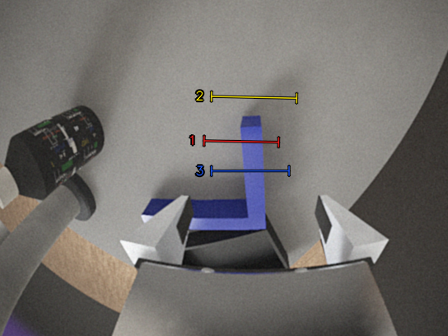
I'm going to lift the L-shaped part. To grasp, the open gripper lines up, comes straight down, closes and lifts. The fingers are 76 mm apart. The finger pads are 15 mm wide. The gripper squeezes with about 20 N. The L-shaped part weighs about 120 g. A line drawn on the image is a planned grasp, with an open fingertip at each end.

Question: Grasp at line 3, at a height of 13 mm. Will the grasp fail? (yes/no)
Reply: no
